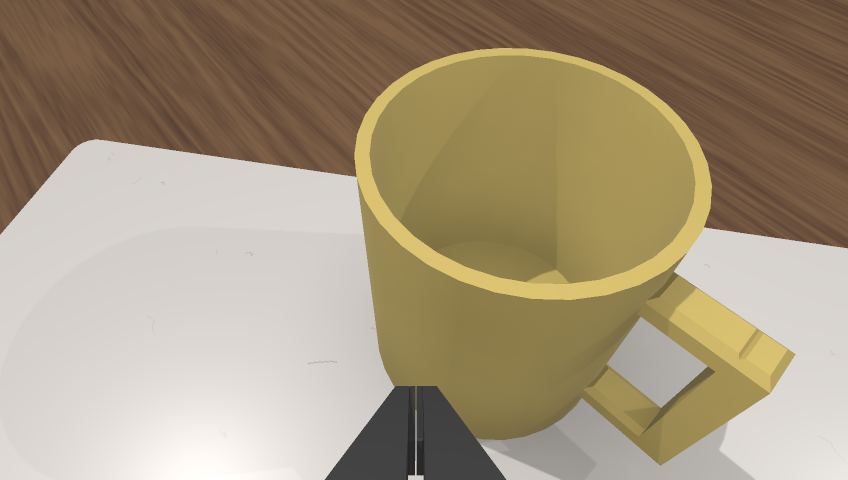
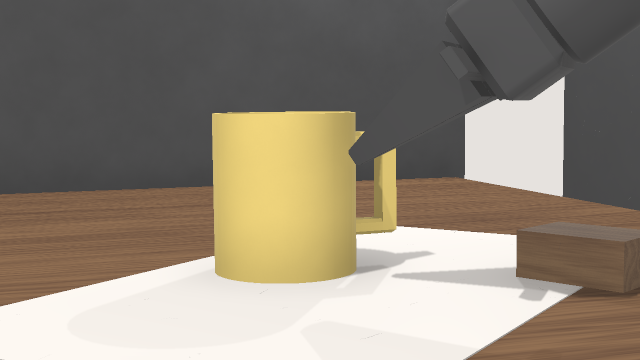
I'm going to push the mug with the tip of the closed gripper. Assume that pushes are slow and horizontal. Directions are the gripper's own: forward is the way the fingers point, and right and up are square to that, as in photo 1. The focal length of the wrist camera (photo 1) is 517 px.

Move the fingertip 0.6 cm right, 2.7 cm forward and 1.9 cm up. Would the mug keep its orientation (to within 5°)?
No.
